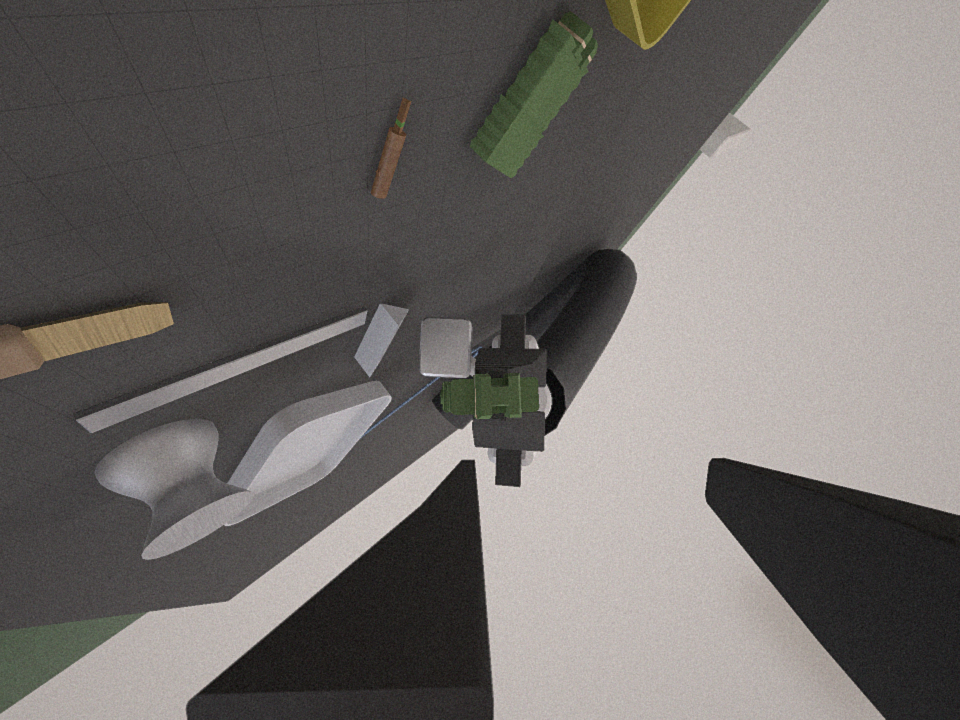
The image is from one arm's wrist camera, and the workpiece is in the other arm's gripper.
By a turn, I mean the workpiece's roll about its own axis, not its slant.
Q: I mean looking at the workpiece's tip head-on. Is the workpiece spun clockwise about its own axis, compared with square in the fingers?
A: no
